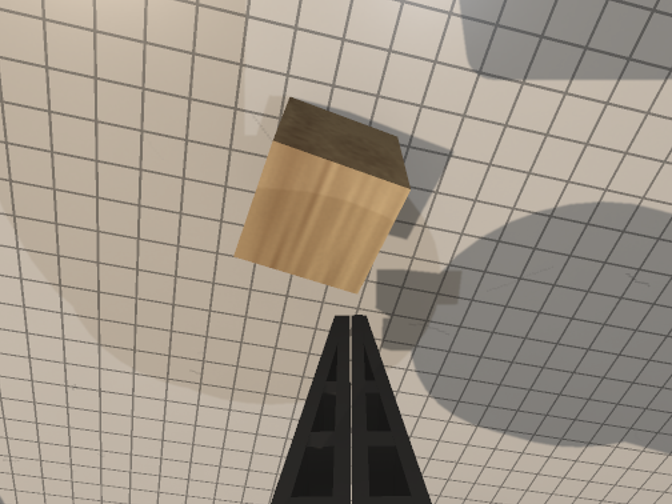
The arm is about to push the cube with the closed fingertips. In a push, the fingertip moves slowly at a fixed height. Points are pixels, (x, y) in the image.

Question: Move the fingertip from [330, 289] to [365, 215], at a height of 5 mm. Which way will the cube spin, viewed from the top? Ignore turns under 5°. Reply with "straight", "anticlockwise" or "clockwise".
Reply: anticlockwise

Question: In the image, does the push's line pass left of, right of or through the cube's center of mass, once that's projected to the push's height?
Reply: Right of it

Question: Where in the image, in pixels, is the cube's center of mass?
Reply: [322, 191]

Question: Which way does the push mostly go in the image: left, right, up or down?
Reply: up
